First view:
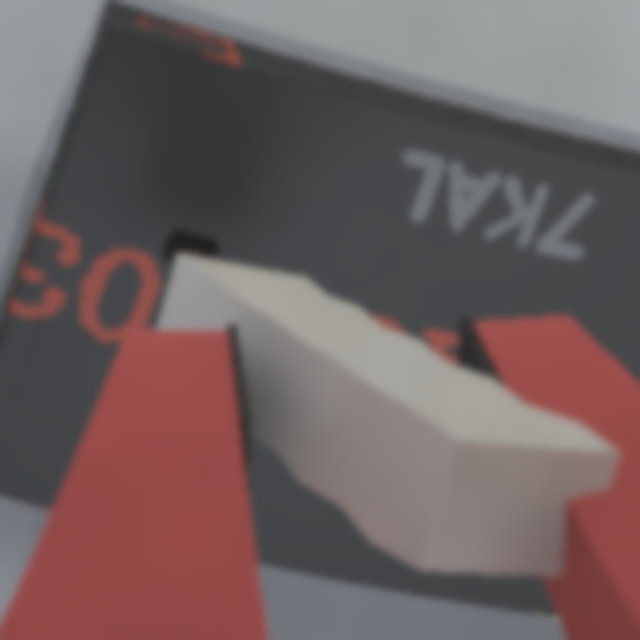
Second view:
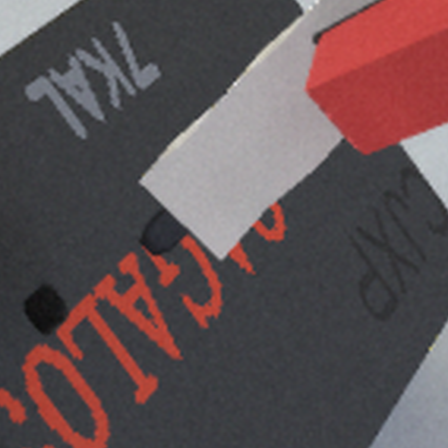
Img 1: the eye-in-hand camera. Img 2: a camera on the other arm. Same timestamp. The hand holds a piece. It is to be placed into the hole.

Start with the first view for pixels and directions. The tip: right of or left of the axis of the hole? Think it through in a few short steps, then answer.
Tip at x=209, y=298, hole at x=191, y=251
Gap along the axis ≈ 11.4 mm
Pushed straight in, it lands at x=201, y=256
Its miss has a component of 9.2 px right
Scale that way ≈ 10.8 px/mm
Offset = 9.2 / 10.8 = 0.9 mm
So: right
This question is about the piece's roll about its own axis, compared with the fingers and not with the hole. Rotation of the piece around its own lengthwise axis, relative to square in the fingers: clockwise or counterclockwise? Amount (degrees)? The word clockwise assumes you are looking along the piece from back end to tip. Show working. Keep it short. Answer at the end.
Across its tip, its midline runs from x=206, y=308 to x=211, y=288
Square in the fingers, that would run from x=209, y=308 to x=209, y=288
So it's rolled about 15° clockwise
So: 15° clockwise
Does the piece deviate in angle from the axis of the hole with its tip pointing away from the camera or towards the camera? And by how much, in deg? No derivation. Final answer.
3° away
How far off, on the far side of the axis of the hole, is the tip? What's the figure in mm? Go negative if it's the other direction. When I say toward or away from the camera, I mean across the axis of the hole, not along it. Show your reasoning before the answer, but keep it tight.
The first view: tip at x=209, y=298, hole at x=191, y=251
The second view: tip at x=150, y=244, hole at x=46, y=309
Let g be the gap along the axis, d the offset away from the first view's camera, and s the offset to the right in the first view
s ≈ 0.8 mm
In the first view it looks 4.4 mm out along the axis: 0.33 g + 0.94 d - 0.01 s = 4.4
In the second view it looks 9.7 mm out along the axis: 0.79 g + 0.35 d + 0.51 s = 9.7
Solving: g = 11.5 mm, d = 0.7 mm
So: +0.7
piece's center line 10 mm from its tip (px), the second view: x=234, y=160
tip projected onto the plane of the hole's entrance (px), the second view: x=54, y=305
